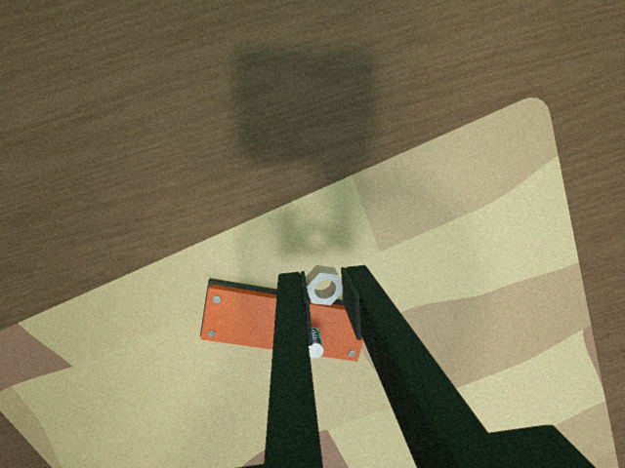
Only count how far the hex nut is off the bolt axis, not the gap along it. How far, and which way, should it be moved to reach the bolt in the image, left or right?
10.2 mm left

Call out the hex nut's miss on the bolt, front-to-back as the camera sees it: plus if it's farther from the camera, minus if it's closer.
-40.6 mm

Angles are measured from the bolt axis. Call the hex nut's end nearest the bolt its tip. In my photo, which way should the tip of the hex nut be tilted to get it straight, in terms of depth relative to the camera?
Away from the camera

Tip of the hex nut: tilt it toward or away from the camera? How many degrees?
Away, 7°

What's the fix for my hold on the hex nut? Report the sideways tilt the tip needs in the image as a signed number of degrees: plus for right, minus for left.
5°

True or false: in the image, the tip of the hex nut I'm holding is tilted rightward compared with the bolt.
False
